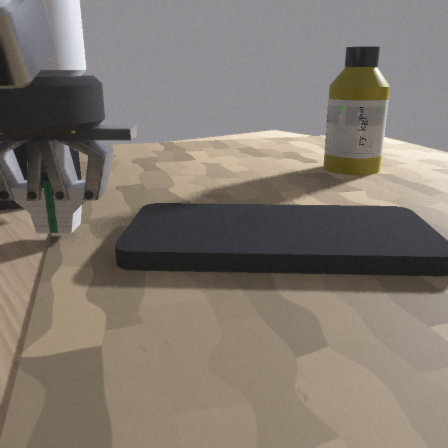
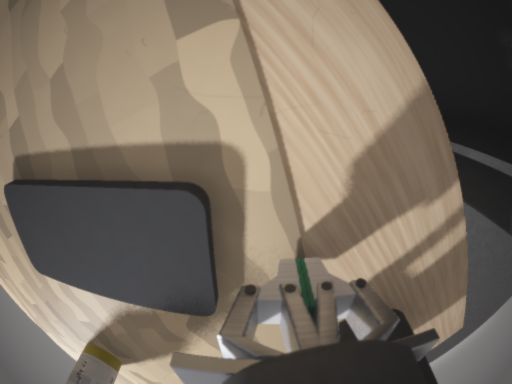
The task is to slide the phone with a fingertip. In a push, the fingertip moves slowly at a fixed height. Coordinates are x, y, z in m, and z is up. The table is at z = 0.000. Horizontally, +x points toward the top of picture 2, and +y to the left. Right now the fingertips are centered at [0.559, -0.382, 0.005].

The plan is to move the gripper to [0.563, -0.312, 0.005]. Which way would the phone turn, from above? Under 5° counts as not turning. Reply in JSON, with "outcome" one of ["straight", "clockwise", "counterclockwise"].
{"outcome": "straight"}

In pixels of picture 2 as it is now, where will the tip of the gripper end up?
[159, 258]

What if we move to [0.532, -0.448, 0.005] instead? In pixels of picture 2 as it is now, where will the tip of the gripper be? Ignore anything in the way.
[394, 293]

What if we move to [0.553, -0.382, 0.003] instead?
[296, 276]

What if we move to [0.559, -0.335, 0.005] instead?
[203, 269]

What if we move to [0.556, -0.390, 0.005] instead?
[313, 273]

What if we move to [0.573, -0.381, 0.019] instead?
[304, 269]
